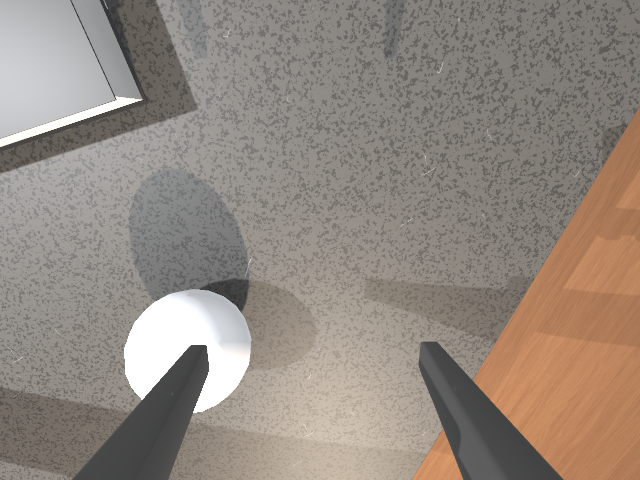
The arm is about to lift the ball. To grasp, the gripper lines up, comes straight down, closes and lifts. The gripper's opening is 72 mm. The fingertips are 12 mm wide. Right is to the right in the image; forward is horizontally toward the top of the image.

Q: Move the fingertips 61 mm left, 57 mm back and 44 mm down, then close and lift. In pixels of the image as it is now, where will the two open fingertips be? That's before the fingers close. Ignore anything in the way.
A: (123, 397) and (265, 394)

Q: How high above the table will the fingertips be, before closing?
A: 35 mm

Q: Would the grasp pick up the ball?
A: No

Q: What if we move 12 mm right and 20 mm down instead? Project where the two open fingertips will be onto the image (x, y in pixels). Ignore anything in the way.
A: (252, 324) and (435, 321)
